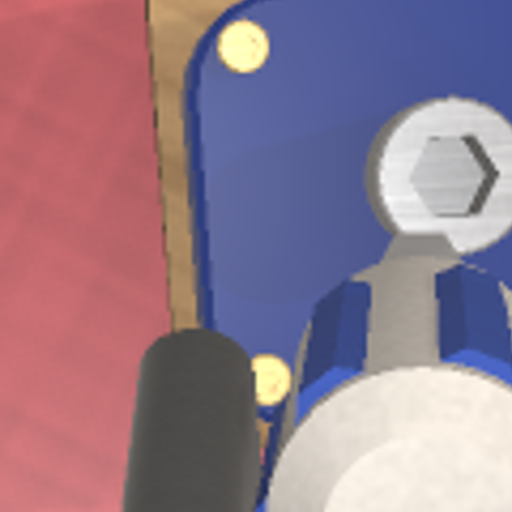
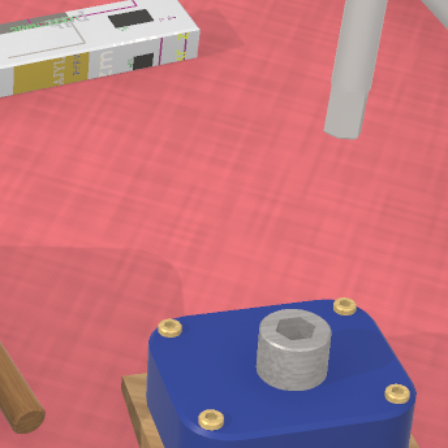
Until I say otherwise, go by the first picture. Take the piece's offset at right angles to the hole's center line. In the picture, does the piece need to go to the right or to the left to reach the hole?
It needs to go to the right.
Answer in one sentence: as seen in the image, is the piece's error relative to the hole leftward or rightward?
Its error is leftward.
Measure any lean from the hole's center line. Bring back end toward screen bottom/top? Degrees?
Toward screen top, 7°
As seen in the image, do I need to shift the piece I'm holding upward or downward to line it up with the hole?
upward
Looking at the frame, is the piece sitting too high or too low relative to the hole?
Too low
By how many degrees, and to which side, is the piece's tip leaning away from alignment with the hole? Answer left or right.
7 degrees, right
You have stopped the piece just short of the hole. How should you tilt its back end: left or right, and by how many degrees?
Right, 7°
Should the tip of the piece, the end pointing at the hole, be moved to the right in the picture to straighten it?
No
